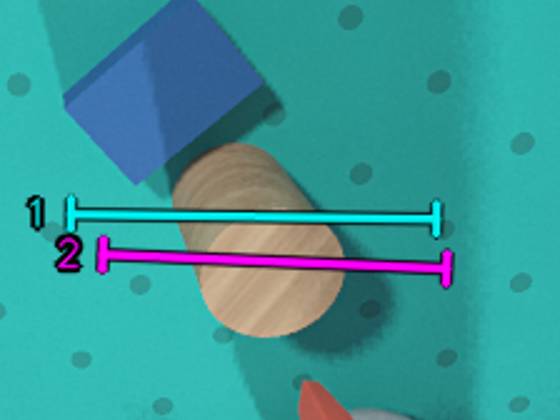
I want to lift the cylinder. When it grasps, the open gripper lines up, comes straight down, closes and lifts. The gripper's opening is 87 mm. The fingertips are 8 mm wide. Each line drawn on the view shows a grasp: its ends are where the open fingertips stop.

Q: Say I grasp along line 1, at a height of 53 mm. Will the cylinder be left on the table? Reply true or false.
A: true
